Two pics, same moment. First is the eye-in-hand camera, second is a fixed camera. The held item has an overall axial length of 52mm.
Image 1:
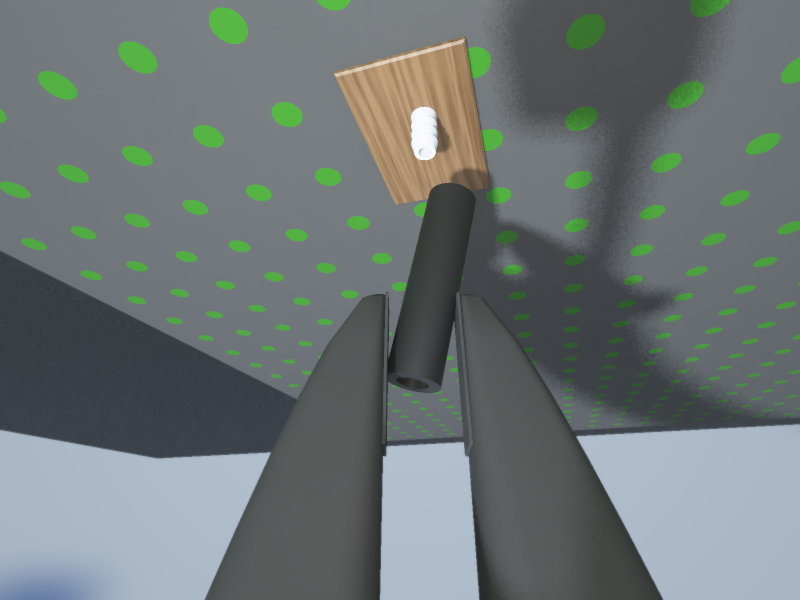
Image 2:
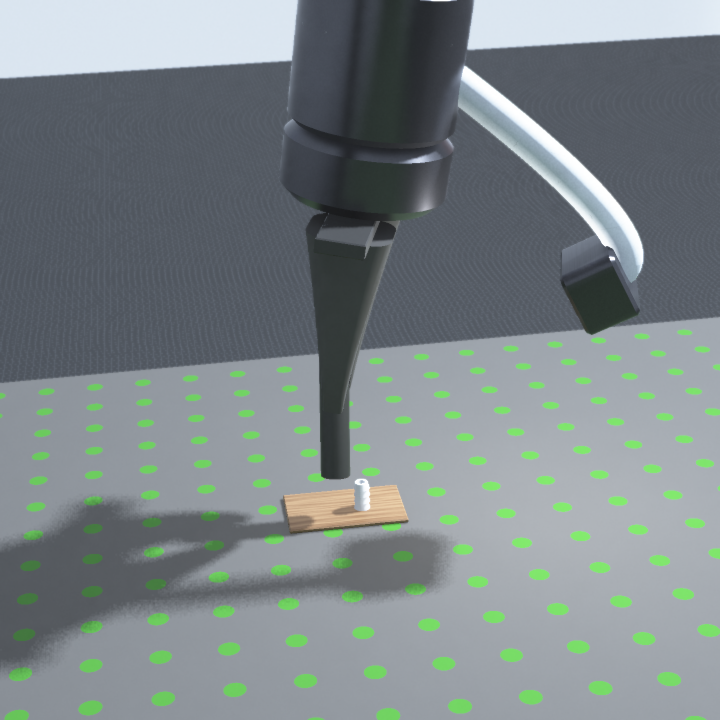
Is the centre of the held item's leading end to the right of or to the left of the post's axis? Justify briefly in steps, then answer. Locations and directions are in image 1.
Leading end at (452, 198), post at (425, 152)
Gap along the axis ≈ 6.7 mm
Pushed straight on, it lands at (451, 179)
Its miss has a component of 24.9 px to the right
Scale that way ≈ 3.77 px/mm
Offset = 24.9 / 3.77 = 6.6 mm
=> Right
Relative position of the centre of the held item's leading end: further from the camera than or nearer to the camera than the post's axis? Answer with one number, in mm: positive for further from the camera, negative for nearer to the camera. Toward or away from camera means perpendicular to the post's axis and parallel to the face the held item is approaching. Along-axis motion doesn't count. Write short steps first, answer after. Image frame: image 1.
Image 1: leading end at (452, 198), post at (425, 152)
Image 2: leading end at (335, 475), post at (361, 481)
Let g be the gap along the axis, d the offset away from image 1's camera, and s the offset to the right in image 1
s ≈ 6.6 mm
In image 1 it looks 12.1 mm out along the axis: 0.71 g + 0.71 d - 0.03 s = 12.1
In image 2 it looks -11.0 mm across the axis (right is positive): -1.0 d - 0.04 s = -11.0
Solving: g = 6.6 mm, d = 10.7 mm
=> 10.7
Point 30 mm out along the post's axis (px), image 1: (428, 250)
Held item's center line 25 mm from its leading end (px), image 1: (435, 277)
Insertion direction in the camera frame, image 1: [0.00, -0.89, 0.46]
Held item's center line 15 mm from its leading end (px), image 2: (335, 442)
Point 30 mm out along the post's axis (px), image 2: (359, 420)
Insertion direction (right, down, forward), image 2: [0.03, 0.92, 0.39]
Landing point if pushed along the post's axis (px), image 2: (336, 489)
